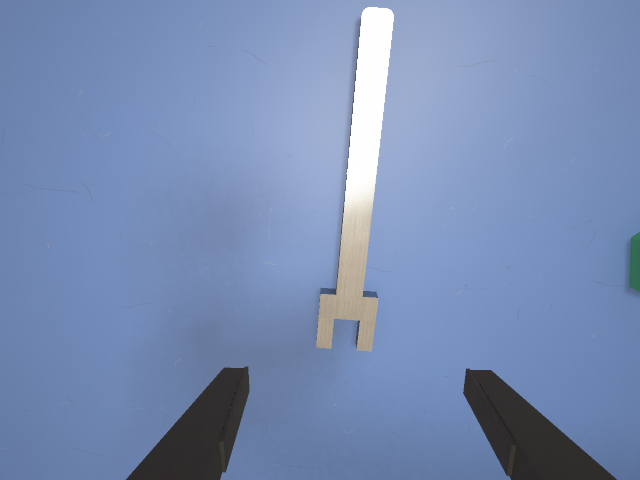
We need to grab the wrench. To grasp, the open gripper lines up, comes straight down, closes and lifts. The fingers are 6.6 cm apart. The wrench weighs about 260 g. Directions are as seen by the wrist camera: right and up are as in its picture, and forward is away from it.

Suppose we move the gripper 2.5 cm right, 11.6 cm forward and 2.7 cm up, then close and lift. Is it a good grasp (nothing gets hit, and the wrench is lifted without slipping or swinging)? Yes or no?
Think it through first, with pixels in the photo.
Open fingertips: [325, 266] and [433, 266]
Their height above the table: 0.3 cm
Way in: clear.
The fingers overlap it by 0.7 cm from their tips.
Width at the pads: 1.6 cm
Once gripped, the pads press on it head-on.
Weight: about 260 g
Center of mass: [357, 212], 3.3 cm horizontally from the middle of where it's gripped
The pads can hold that.
Answer: Yes

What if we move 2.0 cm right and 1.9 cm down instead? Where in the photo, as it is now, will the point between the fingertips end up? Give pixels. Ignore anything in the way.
[421, 442]

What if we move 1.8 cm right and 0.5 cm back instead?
[420, 386]

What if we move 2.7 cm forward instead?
[349, 353]

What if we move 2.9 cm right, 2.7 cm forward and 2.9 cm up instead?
[426, 276]

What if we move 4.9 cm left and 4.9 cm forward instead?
[233, 338]

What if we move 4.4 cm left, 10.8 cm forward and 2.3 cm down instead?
[264, 351]

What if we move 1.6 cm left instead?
[305, 379]
